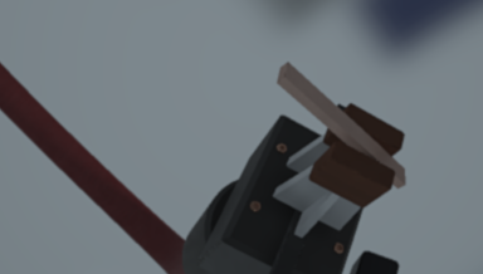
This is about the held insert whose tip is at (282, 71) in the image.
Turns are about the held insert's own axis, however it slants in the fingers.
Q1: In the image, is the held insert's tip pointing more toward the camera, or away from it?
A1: Toward
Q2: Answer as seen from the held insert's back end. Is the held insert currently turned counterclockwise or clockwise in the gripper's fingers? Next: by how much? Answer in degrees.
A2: Clockwise, 14°
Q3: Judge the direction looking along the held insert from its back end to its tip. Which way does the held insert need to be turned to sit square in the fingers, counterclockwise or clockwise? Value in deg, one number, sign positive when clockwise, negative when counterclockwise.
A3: -14
